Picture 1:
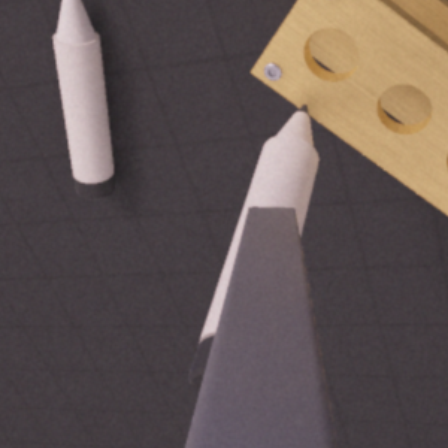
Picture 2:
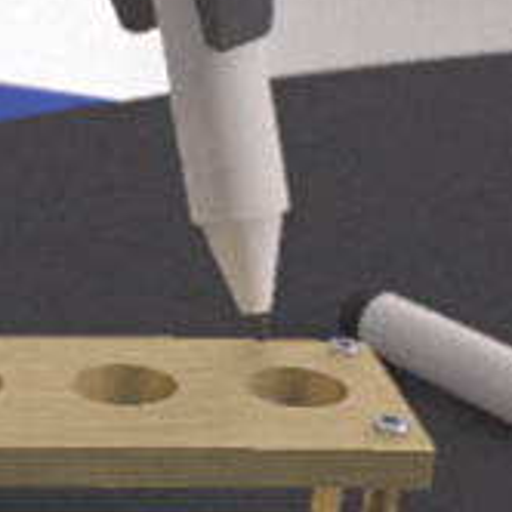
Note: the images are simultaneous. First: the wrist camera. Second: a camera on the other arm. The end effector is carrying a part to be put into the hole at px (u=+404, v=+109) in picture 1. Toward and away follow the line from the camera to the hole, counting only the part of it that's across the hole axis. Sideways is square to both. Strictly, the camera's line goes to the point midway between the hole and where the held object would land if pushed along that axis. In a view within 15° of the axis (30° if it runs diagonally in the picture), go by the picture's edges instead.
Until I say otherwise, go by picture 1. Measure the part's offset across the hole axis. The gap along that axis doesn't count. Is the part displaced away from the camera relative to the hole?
Yes
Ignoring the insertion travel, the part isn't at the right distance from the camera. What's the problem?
It's too far from the camera.
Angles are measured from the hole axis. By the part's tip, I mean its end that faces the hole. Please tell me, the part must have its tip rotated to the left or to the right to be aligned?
To the right.
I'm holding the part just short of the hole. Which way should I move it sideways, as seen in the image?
Right.
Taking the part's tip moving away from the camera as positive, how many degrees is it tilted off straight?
-12°
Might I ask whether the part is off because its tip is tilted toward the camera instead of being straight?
Yes
